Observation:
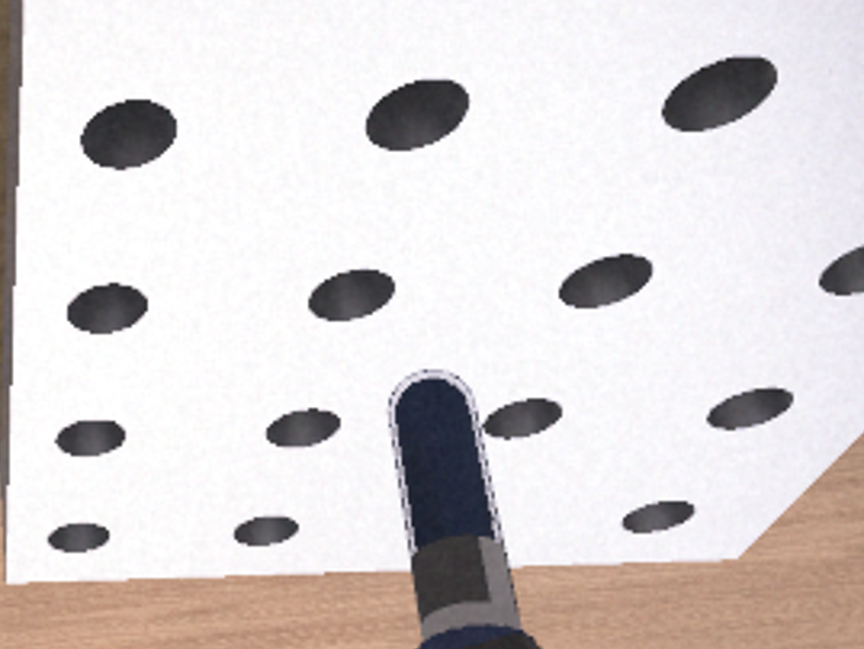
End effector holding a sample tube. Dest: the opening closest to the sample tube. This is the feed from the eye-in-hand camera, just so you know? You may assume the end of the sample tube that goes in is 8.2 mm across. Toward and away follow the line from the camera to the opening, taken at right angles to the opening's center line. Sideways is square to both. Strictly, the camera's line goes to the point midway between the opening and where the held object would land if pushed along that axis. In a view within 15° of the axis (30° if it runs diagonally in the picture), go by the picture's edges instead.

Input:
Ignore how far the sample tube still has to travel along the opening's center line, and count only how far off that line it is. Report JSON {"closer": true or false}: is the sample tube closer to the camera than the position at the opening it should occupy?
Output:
{"closer": false}
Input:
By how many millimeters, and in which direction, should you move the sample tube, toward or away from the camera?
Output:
1.3 mm toward the camera
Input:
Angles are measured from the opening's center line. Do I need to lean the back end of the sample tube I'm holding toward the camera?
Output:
No.
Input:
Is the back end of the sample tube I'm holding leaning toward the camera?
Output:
Yes.
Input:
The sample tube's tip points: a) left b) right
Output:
b
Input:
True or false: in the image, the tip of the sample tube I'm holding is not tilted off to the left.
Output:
True
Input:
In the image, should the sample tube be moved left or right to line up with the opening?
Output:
Right
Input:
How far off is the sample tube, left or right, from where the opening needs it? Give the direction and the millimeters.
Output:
5.6 mm left
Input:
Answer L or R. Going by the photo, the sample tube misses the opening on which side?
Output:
L
